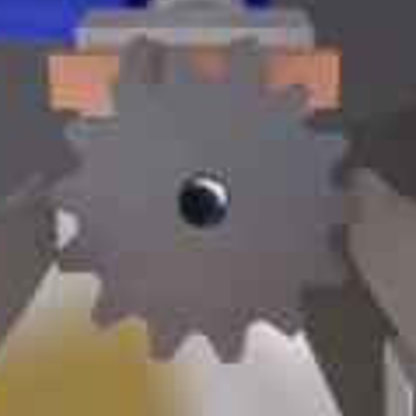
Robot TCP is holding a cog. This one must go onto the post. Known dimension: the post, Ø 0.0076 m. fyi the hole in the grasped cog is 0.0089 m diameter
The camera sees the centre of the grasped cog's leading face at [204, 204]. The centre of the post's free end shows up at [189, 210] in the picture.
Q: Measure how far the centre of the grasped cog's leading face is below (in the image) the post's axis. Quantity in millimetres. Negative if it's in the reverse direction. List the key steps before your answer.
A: Leading end at [204, 204], post at [189, 210]
Gap along the axis ≈ 1.5 mm
Pushed straight on, it lands at [204, 205]
Its miss has a component of 5.2 px up in the image
Scale that way ≈ 5.55 px/mm
Offset = 5.2 / 5.55 = 0.9 mm
So: -0.9
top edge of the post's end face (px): [189, 189]
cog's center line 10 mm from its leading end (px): [204, 201]
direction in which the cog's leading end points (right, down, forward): [-0.02, 0.18, 0.98]
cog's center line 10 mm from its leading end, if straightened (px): [204, 201]
